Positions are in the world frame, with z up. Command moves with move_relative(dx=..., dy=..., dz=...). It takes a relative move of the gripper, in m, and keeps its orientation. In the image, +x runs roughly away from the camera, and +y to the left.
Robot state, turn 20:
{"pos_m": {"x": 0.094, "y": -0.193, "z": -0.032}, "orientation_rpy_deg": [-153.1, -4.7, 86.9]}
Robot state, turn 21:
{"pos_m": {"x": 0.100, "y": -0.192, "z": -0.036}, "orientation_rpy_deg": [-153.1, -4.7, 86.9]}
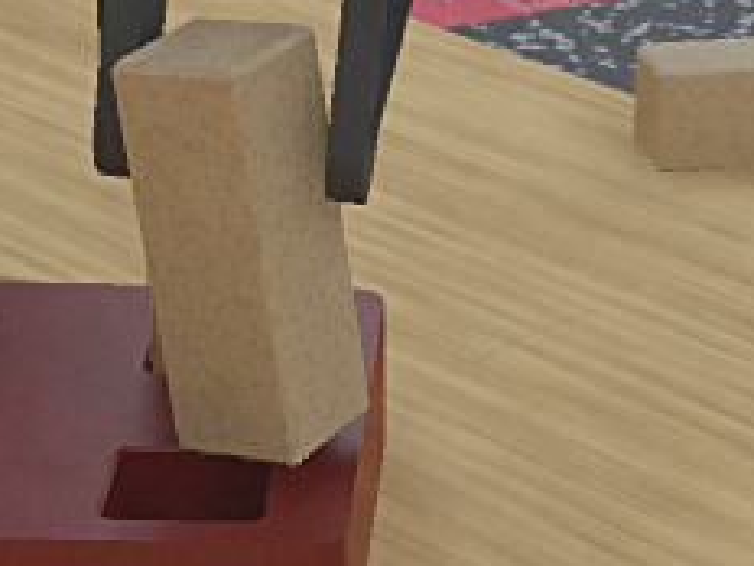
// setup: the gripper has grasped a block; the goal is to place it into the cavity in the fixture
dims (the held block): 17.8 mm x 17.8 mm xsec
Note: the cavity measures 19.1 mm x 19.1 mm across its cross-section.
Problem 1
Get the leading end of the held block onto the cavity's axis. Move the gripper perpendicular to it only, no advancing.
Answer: move_relative(dx=-0.011, dy=0.010, dz=0.000)

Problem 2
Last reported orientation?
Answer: [-153.1, -4.7, 86.9]

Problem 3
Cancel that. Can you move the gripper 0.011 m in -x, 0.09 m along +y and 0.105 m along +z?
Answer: move_relative(dx=-0.011, dy=0.090, dz=0.105)
